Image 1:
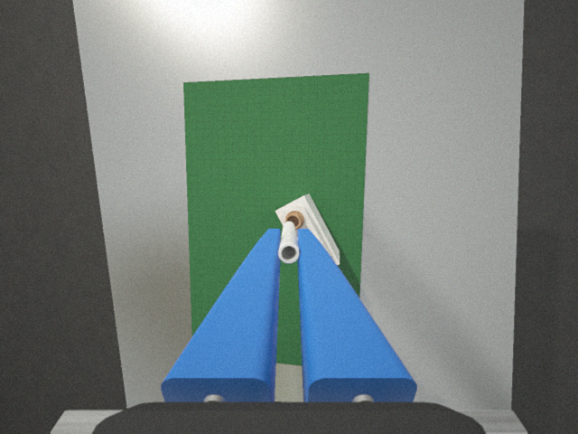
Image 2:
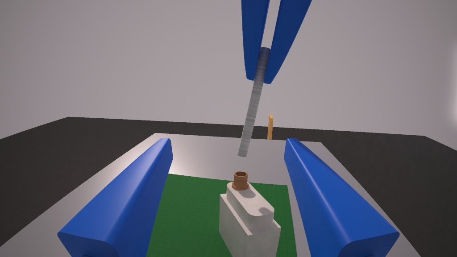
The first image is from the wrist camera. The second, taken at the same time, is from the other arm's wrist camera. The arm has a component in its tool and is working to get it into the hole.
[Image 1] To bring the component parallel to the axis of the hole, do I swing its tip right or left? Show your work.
Tip at [289, 227]
50 mm back along its center line: [289, 235]
If it were straight, that would be at [277, 238]
The difference has a component of 11.6 px right
At about 1.42 px/mm, that's 11.6 / 1.42 = 8.2 mm
Its tail end leans asin(8.2 / 50) = 9° that way, so its tip points left
Answer: right
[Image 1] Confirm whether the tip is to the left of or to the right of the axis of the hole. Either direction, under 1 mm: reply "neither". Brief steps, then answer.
Tip at [289, 227], hole at [292, 221]
Gap along the axis ≈ 22.0 mm
Pushed straight in, it lands at [292, 223]
Its miss has a component of 0.1 px right
Scale that way ≈ 1.05 px/mm
Offset = 0.1 / 1.05 = 0.1 mm
Answer: neither
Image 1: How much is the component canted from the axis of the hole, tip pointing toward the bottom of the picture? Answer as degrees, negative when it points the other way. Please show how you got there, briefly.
Tip at [289, 227]
50 mm back along its center line: [289, 235]
If it were straight, that would be at [277, 238]
The difference has a component of 3.2 px toward the top of the picture
At about 1.42 px/mm, that's 3.2 / 1.42 = 2.3 mm
Its tail end leans asin(2.3 / 50) = 3° that way, so its tip points toward the bottom of the picture
Answer: 3
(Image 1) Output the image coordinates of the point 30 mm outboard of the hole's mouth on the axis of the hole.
[287, 226]
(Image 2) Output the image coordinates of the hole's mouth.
[241, 174]
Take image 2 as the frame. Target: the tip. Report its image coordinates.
[242, 155]
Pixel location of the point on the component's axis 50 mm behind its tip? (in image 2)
[252, 108]
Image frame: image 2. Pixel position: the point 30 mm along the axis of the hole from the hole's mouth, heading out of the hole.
[242, 147]
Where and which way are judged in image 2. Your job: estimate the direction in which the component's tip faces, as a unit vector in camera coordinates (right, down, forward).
[-0.20, 0.96, 0.21]
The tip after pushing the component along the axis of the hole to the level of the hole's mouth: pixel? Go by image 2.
[240, 174]
